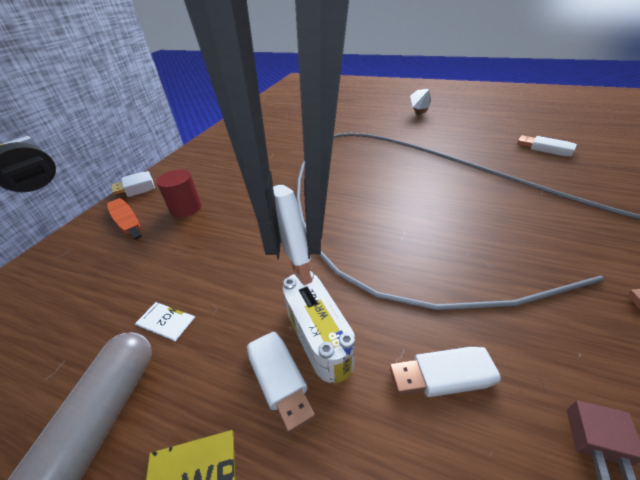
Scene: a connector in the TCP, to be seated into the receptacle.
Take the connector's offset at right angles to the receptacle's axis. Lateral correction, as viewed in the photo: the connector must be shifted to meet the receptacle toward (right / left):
Right
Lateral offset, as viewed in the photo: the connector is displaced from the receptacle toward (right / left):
Left
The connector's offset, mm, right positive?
-1.0 mm
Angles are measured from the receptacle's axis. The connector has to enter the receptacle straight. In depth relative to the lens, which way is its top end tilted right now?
Away from the lens
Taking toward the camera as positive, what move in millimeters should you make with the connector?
1.6 mm
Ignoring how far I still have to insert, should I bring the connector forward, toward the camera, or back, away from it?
I should bring it forward.
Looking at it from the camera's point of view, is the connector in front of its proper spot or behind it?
behind
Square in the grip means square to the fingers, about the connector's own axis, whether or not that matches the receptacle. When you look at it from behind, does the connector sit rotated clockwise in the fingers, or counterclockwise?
counterclockwise
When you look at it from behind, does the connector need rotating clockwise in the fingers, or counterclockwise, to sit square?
clockwise
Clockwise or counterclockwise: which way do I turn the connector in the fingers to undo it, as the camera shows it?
clockwise
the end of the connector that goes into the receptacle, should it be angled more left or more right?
left
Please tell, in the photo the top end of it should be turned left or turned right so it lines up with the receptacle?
right
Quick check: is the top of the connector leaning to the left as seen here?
Yes.
